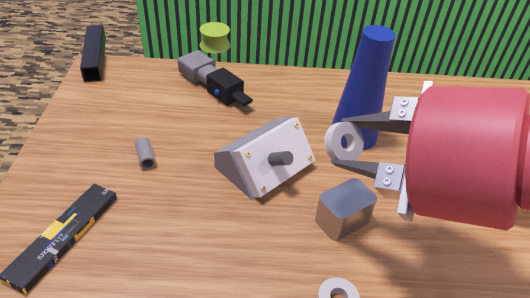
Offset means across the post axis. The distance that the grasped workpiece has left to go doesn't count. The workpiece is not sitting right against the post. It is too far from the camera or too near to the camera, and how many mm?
Too far from the camera, by 2 mm.
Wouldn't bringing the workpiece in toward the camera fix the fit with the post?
Yes
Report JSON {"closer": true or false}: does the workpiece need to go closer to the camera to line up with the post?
{"closer": true}
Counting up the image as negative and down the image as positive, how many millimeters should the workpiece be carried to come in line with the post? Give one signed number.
+8 mm
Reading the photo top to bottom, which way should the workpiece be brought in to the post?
Toward the bottom
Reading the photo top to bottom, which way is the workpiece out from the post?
Toward the top
